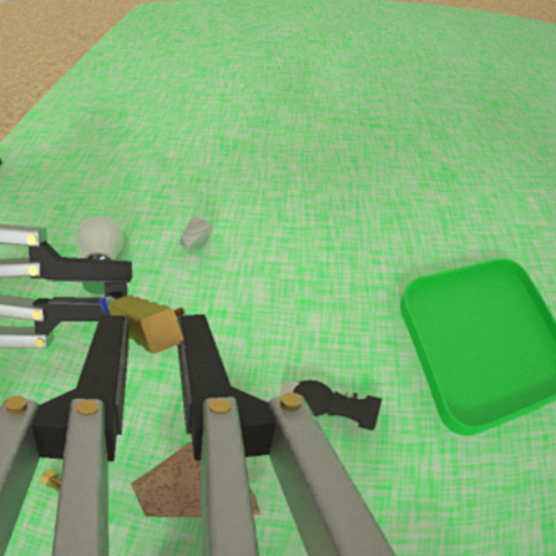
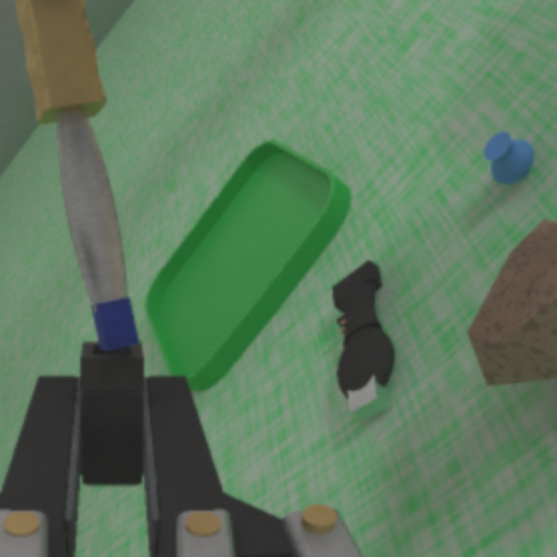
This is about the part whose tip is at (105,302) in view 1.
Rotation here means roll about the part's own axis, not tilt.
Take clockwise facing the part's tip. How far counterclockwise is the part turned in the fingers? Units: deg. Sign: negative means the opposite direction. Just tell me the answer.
-18
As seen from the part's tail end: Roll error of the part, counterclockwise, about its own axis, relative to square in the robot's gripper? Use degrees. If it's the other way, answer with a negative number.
18
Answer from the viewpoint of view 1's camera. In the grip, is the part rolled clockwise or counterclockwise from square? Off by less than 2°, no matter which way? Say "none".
Counterclockwise
